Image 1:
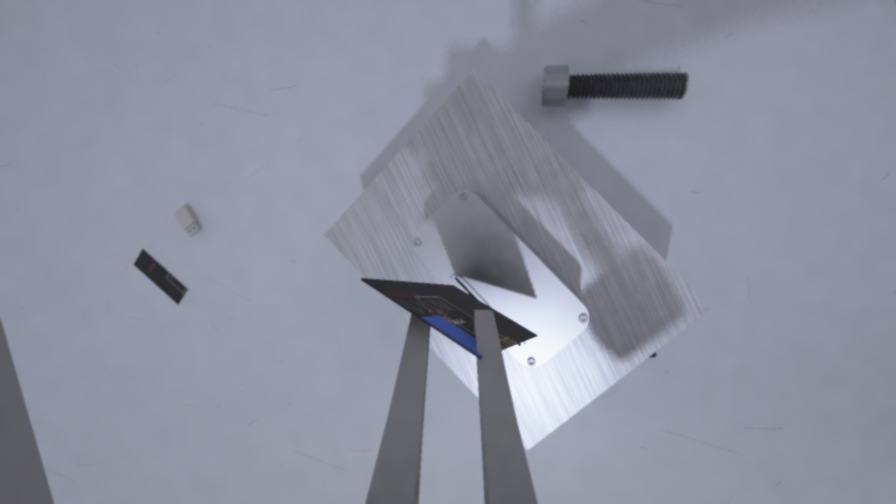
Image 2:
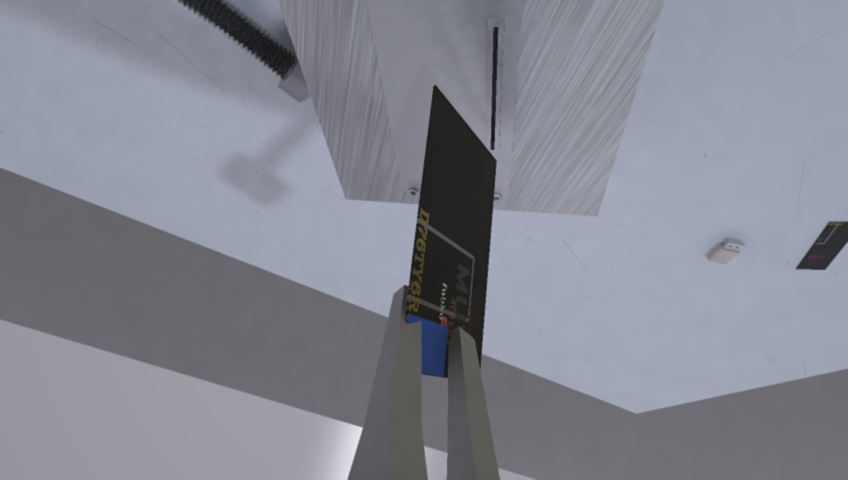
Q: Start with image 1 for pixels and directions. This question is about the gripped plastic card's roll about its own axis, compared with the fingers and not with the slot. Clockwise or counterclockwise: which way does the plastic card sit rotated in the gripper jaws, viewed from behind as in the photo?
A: Clockwise

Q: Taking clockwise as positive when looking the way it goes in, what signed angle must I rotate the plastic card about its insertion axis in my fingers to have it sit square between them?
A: -29°

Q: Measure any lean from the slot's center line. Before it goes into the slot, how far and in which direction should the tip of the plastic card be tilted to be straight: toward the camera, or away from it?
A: 8° toward the camera

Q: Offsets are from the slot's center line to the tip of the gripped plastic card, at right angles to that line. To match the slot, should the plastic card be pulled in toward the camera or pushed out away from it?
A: Pushed out

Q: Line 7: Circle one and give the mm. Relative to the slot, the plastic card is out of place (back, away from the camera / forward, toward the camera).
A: Forward, toward the camera, 7.0 mm

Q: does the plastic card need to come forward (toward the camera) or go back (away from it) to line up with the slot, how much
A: back, 7.0 mm

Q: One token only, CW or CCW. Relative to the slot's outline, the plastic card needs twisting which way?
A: CW

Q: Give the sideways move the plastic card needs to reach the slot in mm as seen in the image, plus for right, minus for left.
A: -2.5 mm

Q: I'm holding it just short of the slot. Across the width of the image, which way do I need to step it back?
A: To the left.

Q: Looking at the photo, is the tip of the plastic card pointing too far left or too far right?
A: It's pointing too far right.

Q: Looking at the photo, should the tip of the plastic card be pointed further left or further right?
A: It should be pointed further left.

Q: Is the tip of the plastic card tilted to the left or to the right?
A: The tip is tilted to the right.
